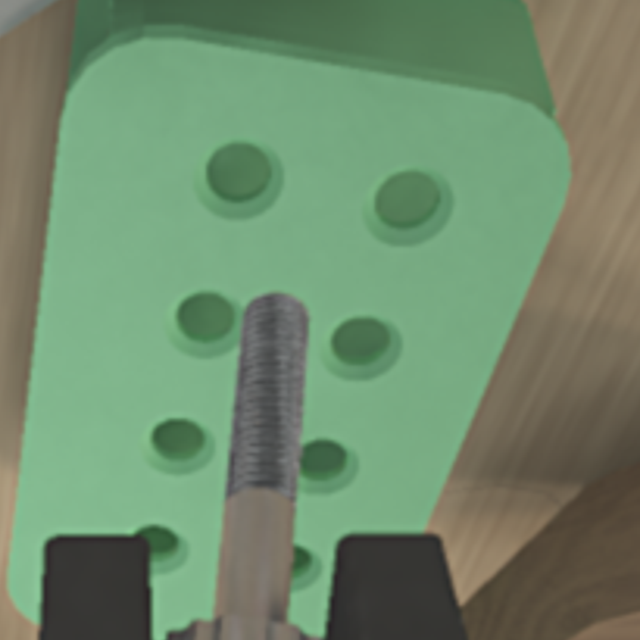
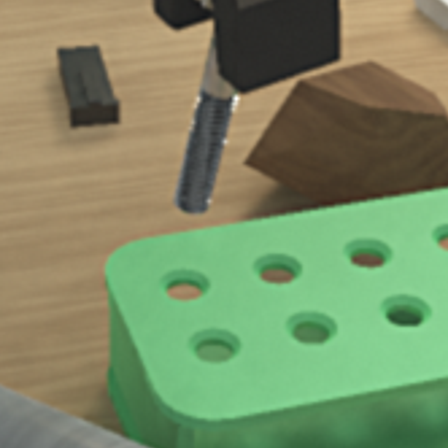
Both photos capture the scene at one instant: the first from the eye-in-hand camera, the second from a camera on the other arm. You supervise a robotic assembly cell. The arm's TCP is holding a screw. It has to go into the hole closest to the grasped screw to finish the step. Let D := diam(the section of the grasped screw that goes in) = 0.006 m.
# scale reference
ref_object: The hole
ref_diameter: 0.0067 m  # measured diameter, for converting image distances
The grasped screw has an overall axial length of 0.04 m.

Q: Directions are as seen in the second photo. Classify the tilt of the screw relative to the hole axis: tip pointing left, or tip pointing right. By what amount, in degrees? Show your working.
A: Tip at (190,204)
20 mm back along its center line: (217,95)
If it were straight, that would be at (194,93)
The difference has a component of 23.4 px right
At about 6.65 px/mm, that's 23.4 / 6.65 = 3.5 mm
Its back end leans asin(3.5 / 20) = 10° that way, so its tip points left
Answer: 10° left
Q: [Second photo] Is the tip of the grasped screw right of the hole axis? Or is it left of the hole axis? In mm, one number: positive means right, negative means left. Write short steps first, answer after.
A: Tip at (190,204), hole at (214,345)
Gap along the axis ≈ 28.2 mm
Pushed straight in, it lands at (186,341)
Its miss has a component of 28.0 px left
Scale that way ≈ 5.81 px/mm
Offset = 28.0 / 5.81 = 4.8 mm
Answer: -4.8
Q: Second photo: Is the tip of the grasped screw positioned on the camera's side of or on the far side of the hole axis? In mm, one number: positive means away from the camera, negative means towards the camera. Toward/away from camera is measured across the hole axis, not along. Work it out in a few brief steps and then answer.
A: The second photo: tip at (190,204), hole at (214,345)
The first photo: tip at (276,315), hole at (238,179)
Let g be the gap along the axis, d the offset away from the second photo's camera, and s the offset to the right in the second photo
s ≈ -4.8 mm
In the second photo it looks 22.1 mm out along the axis: 0.77 g + 0.64 d + 0.01 s = 22.1
In the first photo it looks 3.1 mm across the axis (right is positive): 0.85 d - 0.52 s = 3.1
Solving: g = 28.2 mm, d = 0.7 mm
Answer: 0.7
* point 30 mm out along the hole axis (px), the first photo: (240,365)
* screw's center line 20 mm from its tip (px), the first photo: (260,498)
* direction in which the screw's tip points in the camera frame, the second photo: [-0.19, 0.70, 0.69]
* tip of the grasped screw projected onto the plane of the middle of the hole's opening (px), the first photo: (269,143)
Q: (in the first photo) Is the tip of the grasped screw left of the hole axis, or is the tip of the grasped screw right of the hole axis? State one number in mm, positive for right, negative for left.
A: 3.2
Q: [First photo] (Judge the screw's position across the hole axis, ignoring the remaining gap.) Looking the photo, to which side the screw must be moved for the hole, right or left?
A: Left
